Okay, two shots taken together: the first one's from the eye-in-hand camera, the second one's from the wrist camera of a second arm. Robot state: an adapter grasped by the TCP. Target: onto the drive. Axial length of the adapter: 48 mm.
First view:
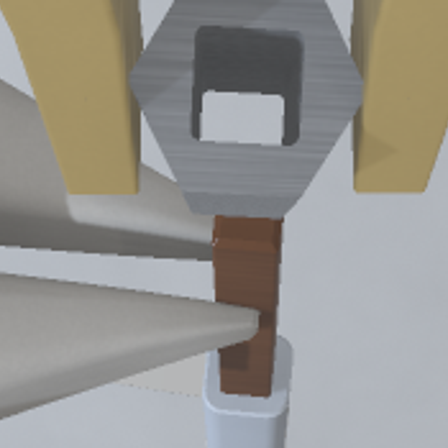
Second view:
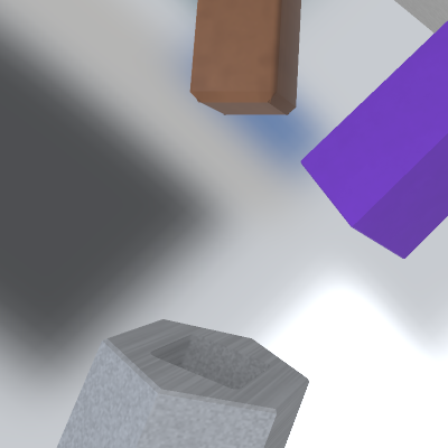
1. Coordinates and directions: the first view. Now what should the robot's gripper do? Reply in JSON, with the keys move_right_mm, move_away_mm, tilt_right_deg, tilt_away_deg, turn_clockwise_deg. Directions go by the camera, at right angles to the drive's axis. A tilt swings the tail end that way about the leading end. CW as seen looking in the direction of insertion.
{"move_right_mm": 0.9, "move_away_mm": 1.2, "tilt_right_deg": -1, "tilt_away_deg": 20, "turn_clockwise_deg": 3}
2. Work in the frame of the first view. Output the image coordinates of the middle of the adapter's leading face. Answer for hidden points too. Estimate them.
[241, 135]
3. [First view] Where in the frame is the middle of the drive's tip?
[248, 214]
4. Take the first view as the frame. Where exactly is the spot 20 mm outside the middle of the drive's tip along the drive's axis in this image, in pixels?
[248, 152]
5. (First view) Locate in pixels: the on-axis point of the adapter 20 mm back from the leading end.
[243, 118]
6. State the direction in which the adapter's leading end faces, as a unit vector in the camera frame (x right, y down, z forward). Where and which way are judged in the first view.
[0.00, -0.21, 0.98]
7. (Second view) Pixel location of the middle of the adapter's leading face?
[214, 359]
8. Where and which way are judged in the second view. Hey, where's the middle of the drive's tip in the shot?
[245, 109]
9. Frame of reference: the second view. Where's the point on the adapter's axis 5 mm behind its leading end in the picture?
[195, 406]
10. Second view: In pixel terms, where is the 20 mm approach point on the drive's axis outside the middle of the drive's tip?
[233, 288]
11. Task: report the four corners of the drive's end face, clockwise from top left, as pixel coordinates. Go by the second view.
[197, 102], [269, 102], [288, 115], [223, 115]
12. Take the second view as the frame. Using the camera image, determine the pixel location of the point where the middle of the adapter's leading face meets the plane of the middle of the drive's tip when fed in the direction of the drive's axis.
[231, 107]
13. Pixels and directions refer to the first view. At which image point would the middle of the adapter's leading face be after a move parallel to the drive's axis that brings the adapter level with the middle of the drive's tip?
[241, 223]
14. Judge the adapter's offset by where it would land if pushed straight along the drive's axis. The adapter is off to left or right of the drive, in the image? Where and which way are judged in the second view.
Left
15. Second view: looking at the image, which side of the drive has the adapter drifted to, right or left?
left
